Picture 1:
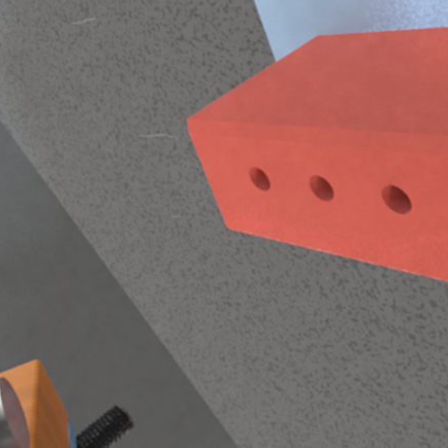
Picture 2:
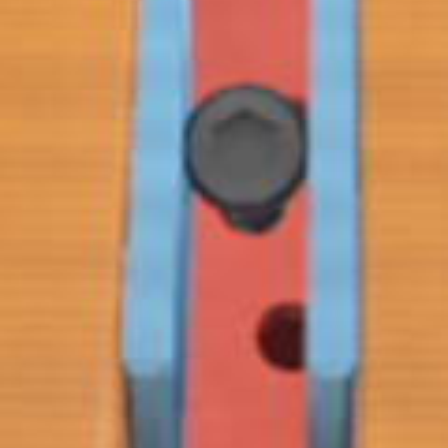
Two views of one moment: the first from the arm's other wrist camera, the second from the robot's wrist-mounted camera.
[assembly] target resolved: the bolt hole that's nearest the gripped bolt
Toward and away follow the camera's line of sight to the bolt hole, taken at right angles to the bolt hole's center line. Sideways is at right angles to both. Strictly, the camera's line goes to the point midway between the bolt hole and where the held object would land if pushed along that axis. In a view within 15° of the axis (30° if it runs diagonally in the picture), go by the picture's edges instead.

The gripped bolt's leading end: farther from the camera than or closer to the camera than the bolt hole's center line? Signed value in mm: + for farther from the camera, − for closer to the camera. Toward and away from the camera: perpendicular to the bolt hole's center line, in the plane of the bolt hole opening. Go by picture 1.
2.6

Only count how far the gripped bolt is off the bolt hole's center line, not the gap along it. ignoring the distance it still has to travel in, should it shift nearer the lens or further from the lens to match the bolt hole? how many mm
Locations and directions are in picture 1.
nearer the lens, 2.6 mm

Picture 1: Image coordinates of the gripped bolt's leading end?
[124, 415]

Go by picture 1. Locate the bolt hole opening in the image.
[396, 199]

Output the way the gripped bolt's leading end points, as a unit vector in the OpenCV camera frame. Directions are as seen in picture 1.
[0.79, -0.50, 0.35]

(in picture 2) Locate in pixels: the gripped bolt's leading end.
[252, 202]

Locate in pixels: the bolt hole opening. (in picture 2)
[290, 336]

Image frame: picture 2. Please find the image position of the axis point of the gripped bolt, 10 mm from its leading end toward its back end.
[248, 171]

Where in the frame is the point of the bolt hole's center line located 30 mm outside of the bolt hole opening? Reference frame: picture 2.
[295, 277]

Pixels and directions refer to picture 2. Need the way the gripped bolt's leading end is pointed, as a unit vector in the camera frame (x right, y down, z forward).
[0.01, 0.15, 0.99]

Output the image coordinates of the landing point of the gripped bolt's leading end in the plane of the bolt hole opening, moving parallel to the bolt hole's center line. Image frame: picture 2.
[256, 301]

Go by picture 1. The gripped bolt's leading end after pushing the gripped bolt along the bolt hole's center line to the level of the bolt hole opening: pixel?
[386, 210]
